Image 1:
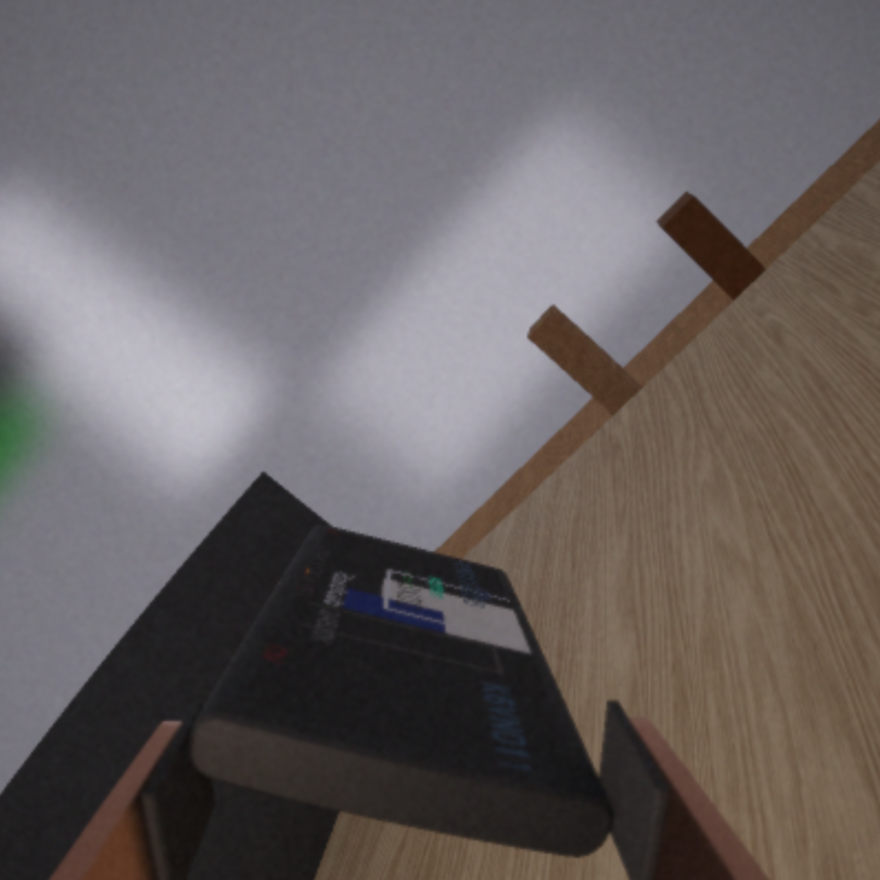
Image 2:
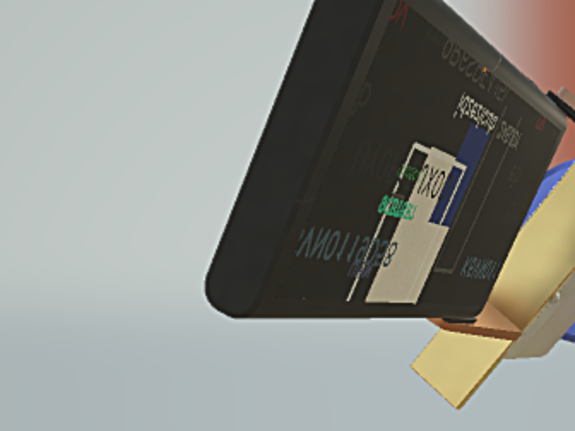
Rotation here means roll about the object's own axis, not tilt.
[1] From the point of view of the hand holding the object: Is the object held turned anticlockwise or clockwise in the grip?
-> clockwise
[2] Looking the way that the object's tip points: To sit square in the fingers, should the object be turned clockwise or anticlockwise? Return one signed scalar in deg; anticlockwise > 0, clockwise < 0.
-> 15
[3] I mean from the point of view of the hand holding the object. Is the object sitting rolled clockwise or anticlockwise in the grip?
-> clockwise
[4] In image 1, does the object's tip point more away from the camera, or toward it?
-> away
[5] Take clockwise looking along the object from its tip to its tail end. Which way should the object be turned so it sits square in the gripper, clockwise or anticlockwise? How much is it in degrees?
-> 15 degrees clockwise
